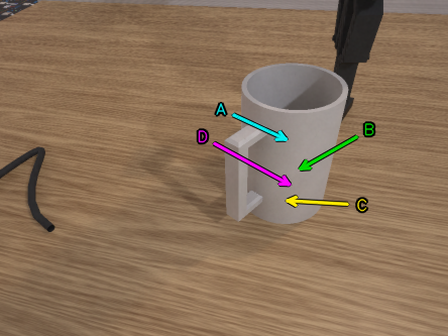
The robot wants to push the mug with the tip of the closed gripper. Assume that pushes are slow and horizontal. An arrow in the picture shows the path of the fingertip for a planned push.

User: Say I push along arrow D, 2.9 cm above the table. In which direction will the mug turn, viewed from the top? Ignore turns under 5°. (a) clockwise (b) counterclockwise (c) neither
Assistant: b
